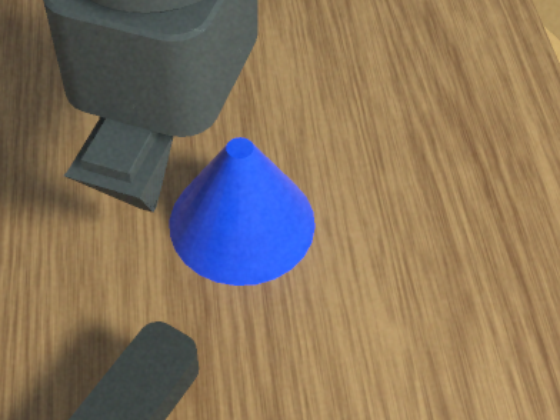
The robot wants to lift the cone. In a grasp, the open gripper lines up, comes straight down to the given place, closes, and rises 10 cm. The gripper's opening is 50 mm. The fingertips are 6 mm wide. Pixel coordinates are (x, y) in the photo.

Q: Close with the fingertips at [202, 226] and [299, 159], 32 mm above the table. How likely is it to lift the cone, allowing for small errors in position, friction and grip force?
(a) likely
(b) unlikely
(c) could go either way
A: c
